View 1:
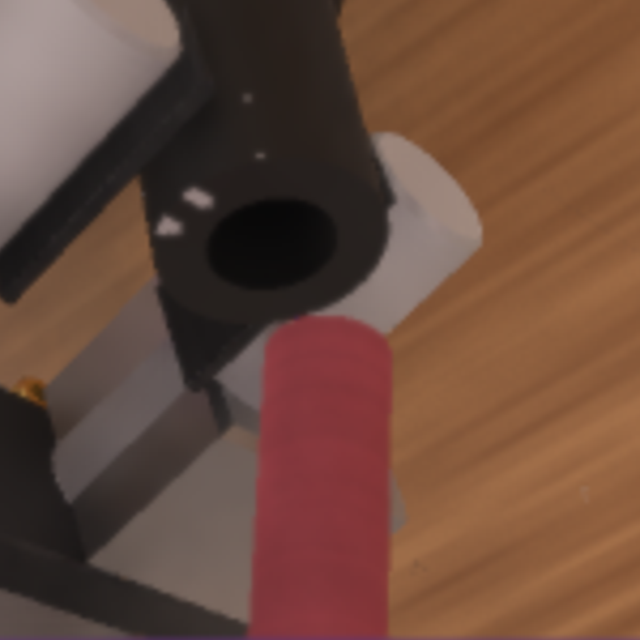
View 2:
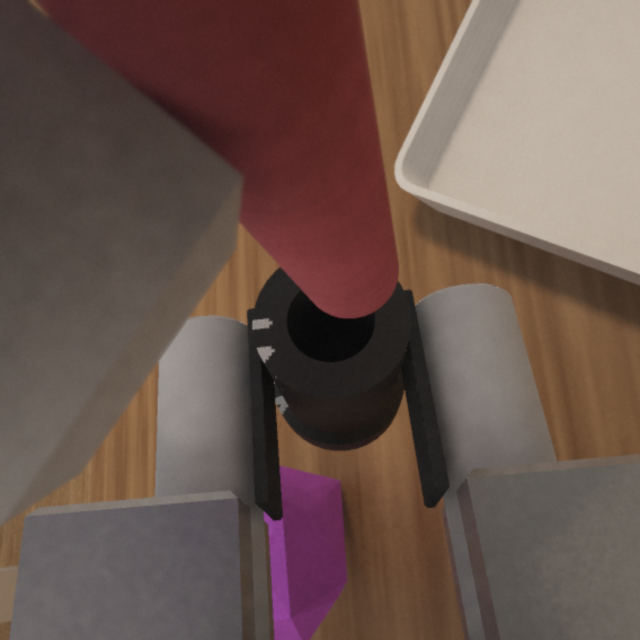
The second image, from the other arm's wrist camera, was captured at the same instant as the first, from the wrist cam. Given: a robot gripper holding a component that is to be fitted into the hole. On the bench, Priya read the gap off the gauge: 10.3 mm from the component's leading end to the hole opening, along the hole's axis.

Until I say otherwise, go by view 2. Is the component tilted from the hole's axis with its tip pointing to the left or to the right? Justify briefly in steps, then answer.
Tip at x=349, y=270
30 mm back along its center line: x=271, y=110
If it were straight, that would be at x=345, y=9
The difference has a component of 79.6 px to the left
At about 21.53 px/mm, that's 79.6 / 21.53 = 3.7 mm
Its back end leans asin(3.7 / 30) = 7° that way, so its tip points to the right
So: right
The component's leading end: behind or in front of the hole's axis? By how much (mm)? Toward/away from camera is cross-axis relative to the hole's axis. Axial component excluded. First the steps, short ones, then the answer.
View 2: tip at x=349, y=270, hole at x=330, y=319
View 1: tip at x=328, y=355, hole at x=272, y=245
Let g be the gap along the axis, d the offset away from view 2's camera, and s the offset to the right in view 2
s ≈ 2.3 mm
In view 2 it looks 4.4 mm out along the axis: 0.33 g + 0.94 d - 0.05 s = 4.4
In view 1 it looks 8.5 mm out along the axis: 0.74 g - 0.38 d + 0.55 s = 8.5
Solving: g = 10.4 mm, d = 1.2 mm
So: behind, 1.2 mm
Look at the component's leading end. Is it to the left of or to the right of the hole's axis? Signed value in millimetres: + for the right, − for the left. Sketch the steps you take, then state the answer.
Tip at x=349, y=270, hole at x=330, y=319
Gap along the axis ≈ 10.3 mm
Pushed straight in, it lands at x=350, y=308
Its miss has a component of 20.8 px to the right
Scale that way ≈ 8.96 px/mm
Offset = 20.8 / 8.96 = 2.3 mm
So: 2.3
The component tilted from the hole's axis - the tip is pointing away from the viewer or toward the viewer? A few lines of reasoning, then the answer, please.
Tip at x=349, y=270
30 mm back along its center line: x=271, y=110
If it were straight, that would be at x=345, y=9
The difference has a component of 81.3 px toward the viewer
At about 17.05 px/mm, that's 81.3 / 17.05 = 4.8 mm
Its back end leans asin(4.8 / 30) = 9° that way, so its tip points away from the viewer
So: away
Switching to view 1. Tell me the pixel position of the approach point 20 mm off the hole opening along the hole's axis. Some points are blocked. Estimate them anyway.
x=318, y=458
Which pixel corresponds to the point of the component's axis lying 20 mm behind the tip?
x=320, y=591
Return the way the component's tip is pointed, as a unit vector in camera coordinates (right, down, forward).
[0.00, -0.84, 0.54]
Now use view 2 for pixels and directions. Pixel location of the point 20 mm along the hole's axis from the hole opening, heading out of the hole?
x=320, y=236
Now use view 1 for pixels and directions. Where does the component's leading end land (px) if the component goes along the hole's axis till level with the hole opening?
x=304, y=250
